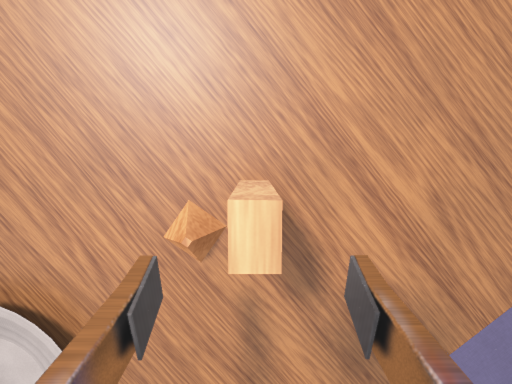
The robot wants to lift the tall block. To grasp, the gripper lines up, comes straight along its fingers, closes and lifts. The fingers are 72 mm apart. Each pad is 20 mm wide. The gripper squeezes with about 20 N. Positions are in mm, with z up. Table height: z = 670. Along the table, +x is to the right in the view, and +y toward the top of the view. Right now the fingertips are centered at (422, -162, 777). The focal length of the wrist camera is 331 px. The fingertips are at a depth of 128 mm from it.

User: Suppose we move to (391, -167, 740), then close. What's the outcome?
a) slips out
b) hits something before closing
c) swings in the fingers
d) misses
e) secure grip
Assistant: b
